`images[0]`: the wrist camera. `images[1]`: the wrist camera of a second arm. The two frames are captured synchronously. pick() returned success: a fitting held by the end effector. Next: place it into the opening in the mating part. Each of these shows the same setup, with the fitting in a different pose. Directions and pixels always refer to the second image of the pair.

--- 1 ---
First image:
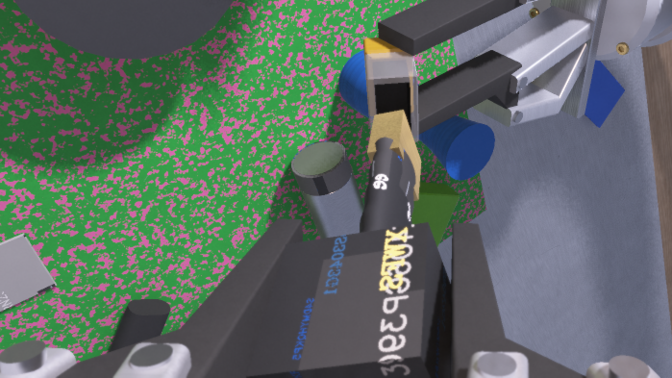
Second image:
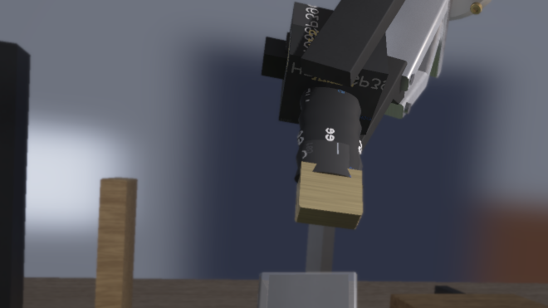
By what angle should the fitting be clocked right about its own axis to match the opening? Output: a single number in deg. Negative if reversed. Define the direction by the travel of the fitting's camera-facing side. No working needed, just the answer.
-14

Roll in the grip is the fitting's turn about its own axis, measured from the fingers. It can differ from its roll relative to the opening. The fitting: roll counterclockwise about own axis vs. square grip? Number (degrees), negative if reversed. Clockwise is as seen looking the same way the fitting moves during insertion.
14

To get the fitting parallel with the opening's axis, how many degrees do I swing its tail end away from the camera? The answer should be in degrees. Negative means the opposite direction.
-9

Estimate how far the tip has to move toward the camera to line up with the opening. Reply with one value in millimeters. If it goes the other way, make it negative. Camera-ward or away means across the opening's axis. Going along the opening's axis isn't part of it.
-0.4

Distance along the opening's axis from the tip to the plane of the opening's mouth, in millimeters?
16.8 mm

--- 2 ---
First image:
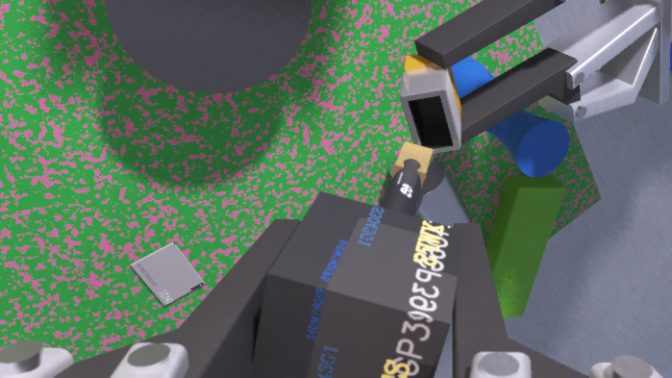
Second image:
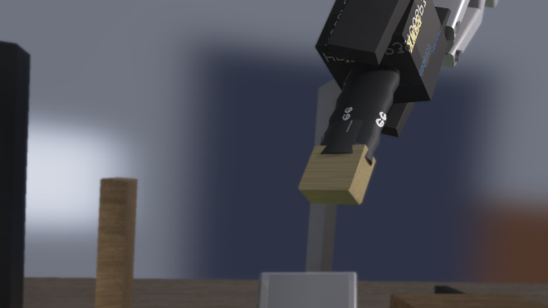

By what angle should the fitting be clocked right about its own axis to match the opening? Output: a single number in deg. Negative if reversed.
25

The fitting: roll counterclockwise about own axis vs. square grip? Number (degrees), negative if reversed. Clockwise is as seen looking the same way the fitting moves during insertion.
-13

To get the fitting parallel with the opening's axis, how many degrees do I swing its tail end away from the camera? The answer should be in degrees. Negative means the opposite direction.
0

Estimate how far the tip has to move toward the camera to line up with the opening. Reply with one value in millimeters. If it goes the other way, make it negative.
2.9

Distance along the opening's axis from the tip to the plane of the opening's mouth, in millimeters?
24.9 mm

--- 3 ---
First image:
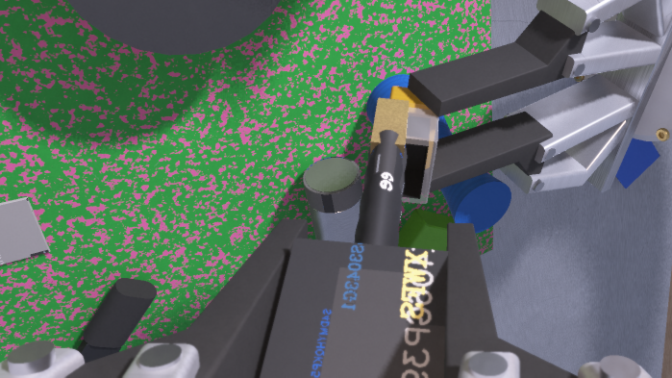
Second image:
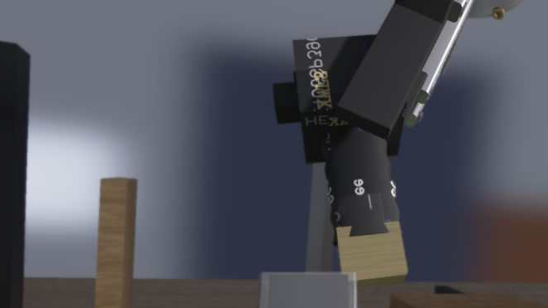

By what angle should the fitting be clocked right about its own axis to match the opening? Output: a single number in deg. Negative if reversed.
-2

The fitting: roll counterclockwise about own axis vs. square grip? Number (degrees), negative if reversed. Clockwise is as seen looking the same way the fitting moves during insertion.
-6

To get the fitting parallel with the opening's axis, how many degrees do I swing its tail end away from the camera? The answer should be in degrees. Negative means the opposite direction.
0

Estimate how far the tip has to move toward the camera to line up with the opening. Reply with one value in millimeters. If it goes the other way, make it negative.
4.6

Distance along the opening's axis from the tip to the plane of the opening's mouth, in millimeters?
1.1 mm

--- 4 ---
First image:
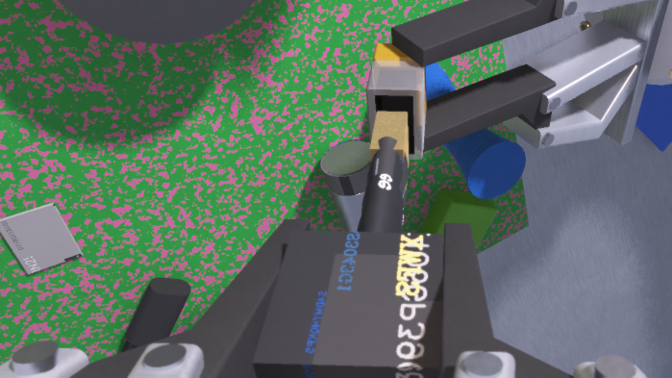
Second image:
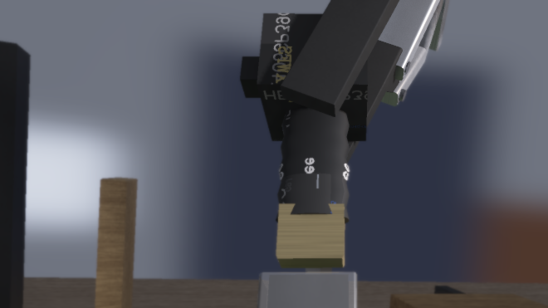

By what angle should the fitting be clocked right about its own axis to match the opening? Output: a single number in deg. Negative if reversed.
0

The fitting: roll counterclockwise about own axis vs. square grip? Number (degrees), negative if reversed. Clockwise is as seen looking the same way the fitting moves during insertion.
0

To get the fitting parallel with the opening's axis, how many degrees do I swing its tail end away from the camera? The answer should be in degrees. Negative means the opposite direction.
0

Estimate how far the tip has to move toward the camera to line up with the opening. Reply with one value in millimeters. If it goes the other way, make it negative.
0.0

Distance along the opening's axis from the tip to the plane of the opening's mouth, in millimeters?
4.6 mm

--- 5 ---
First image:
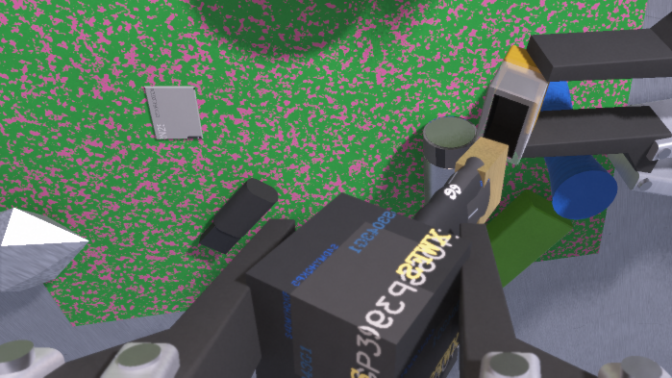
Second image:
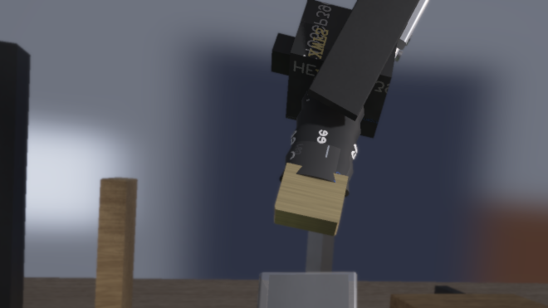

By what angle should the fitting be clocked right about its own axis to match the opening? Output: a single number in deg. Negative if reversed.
-9

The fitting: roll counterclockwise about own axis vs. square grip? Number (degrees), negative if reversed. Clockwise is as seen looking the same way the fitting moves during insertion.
-4

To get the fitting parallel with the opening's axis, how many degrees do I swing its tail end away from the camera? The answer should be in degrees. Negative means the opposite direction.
-7

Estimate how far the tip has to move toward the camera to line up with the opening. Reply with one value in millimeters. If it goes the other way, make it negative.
-1.4

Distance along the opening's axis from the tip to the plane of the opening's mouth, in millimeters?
14.9 mm
